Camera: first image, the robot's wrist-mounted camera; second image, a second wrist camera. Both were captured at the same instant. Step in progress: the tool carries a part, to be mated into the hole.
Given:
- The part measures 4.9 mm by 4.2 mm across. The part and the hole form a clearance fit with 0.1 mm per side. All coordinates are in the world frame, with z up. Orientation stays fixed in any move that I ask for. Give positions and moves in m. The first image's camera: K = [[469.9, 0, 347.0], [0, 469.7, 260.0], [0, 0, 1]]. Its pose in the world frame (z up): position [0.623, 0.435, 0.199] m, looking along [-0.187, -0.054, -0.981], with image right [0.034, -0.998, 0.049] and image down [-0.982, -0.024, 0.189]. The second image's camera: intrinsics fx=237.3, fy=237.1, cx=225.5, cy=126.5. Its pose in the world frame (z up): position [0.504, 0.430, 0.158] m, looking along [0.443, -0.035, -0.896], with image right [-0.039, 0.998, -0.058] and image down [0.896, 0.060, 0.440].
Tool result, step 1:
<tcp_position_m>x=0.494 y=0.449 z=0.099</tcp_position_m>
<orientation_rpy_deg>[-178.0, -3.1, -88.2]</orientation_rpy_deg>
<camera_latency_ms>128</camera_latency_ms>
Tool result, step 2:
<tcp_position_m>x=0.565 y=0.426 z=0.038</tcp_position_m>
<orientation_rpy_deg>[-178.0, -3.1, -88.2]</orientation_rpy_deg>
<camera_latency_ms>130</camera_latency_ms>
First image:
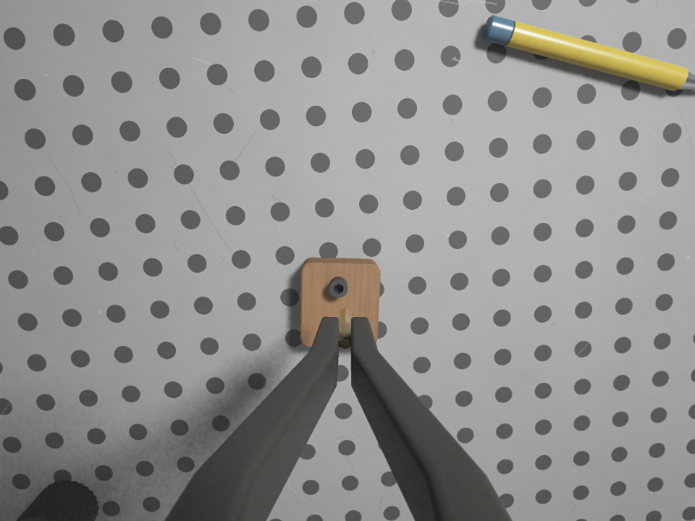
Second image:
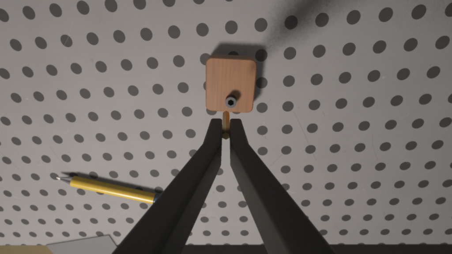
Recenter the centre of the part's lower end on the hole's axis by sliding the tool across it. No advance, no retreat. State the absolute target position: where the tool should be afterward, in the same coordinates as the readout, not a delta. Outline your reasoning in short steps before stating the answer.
Now at x=0.565 y=0.426 z=0.038
Move by x=0.003 y=0.002 z=0.000
x: 0.565 + 0.003 = 0.568
y: 0.426 + 0.002 = 0.428
z: 0.038 + 0.000 = 0.038
Answer: x=0.568 y=0.428 z=0.038

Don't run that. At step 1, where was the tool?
x=0.494 y=0.449 z=0.099
